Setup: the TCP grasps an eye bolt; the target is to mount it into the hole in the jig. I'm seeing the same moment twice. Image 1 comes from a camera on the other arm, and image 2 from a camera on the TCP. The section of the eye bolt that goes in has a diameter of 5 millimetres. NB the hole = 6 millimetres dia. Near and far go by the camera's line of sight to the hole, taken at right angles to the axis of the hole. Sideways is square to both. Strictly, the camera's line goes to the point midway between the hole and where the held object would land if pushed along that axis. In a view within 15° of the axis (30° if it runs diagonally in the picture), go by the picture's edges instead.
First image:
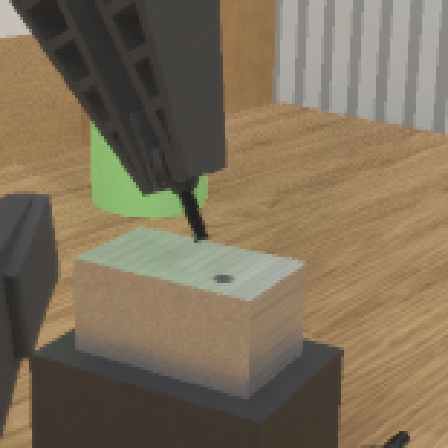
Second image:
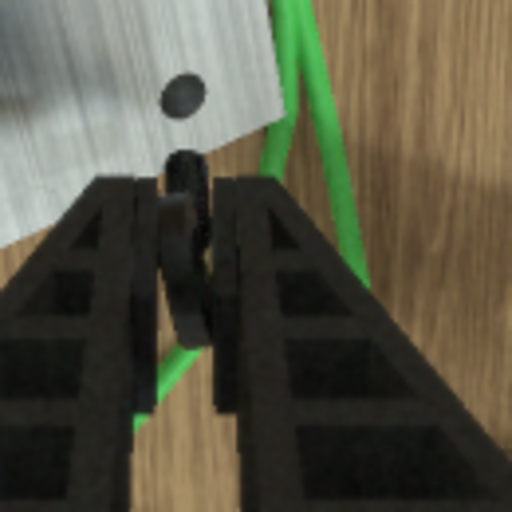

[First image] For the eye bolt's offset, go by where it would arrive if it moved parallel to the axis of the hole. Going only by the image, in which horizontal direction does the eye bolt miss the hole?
Leftward
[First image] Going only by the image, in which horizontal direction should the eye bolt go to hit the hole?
Rightward
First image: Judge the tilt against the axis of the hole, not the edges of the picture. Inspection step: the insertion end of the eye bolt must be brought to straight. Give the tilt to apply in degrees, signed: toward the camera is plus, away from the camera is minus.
-20°
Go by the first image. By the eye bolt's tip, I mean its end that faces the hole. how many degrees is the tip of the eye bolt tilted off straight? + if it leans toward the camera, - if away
+20°
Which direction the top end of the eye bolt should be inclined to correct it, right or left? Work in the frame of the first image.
It should be inclined to the right.
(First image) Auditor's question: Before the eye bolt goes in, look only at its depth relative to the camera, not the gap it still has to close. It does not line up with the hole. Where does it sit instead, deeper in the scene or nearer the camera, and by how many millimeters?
Deeper in the scene, 0.9 mm
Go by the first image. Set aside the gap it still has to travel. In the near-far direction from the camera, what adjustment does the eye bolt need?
Move it nearer the camera.
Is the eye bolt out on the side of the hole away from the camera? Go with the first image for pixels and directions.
Yes
